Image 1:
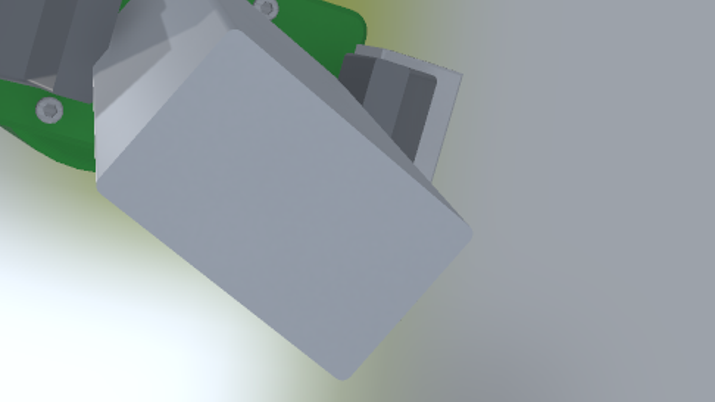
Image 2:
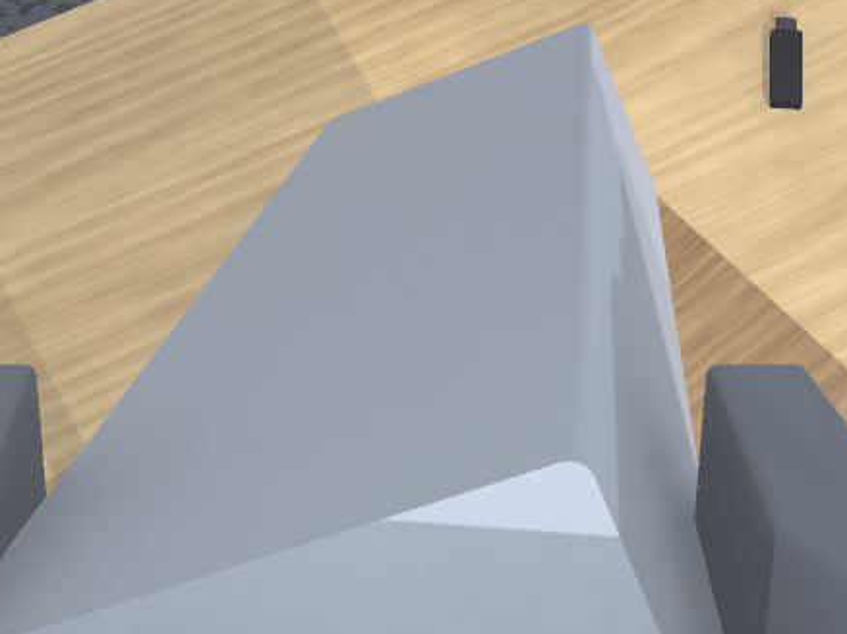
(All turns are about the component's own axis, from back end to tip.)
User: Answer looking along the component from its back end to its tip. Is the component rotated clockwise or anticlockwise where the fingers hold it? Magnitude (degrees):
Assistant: anticlockwise, 23°
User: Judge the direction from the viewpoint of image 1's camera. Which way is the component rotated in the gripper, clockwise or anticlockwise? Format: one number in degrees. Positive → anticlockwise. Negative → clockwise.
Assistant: -23
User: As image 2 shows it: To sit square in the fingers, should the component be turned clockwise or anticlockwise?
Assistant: clockwise
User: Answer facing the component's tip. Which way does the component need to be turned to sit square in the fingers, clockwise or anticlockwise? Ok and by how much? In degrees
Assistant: anticlockwise, 23°
